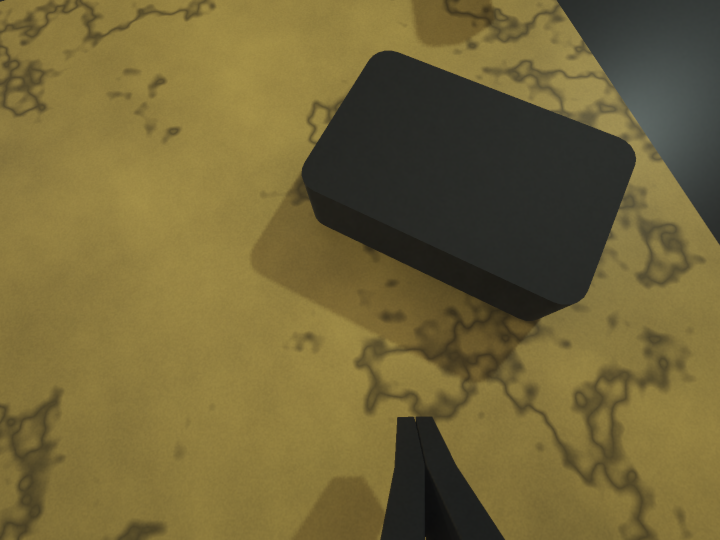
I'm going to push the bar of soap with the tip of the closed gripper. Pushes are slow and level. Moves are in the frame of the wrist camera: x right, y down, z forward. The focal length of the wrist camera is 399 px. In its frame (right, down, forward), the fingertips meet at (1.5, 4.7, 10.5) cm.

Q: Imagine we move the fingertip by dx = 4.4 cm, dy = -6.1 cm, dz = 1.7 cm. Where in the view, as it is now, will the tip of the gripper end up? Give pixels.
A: (552, 226)

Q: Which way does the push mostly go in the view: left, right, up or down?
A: up

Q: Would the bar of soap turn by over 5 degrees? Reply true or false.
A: true
